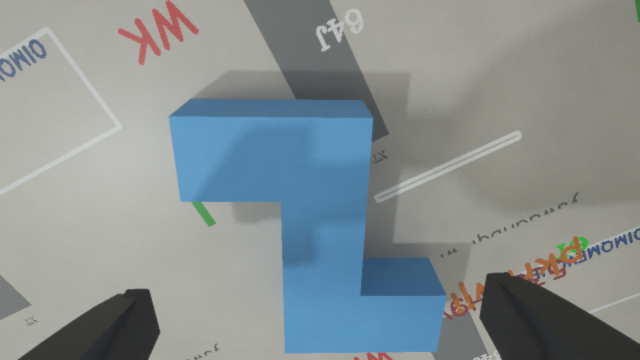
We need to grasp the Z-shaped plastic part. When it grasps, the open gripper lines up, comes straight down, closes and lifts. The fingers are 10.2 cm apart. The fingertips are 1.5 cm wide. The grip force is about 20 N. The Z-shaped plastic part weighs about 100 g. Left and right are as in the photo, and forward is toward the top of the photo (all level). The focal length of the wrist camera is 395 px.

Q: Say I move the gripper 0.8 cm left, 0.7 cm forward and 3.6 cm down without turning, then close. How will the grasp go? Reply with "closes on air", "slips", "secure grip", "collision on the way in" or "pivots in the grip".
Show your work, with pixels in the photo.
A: Open fingertips: [162, 231] and [426, 219]
Their height above the table: 0.9 cm
Way in: clear.
The fingers overlap it by 1.6 cm from their tips.
Width at the pads: 2.8 cm
Once gripped, the pads press on it head-on.
Weight: about 100 g
Center of mass: [321, 233], 0.2 cm horizontally from the middle of where it's gripped
The pads can hold that.
Answer: secure grip

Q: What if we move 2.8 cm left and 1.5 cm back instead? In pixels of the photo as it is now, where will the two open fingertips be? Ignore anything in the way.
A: [77, 349] and [390, 334]

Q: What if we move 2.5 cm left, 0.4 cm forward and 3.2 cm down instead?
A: [116, 244] and [385, 232]
